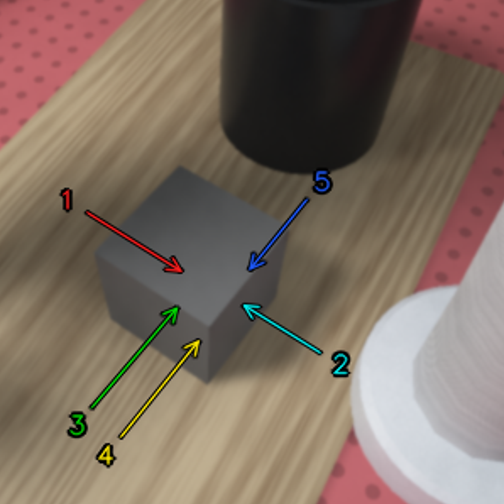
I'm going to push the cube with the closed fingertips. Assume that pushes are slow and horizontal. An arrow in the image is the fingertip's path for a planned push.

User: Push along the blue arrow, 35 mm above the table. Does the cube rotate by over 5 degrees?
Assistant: Yes
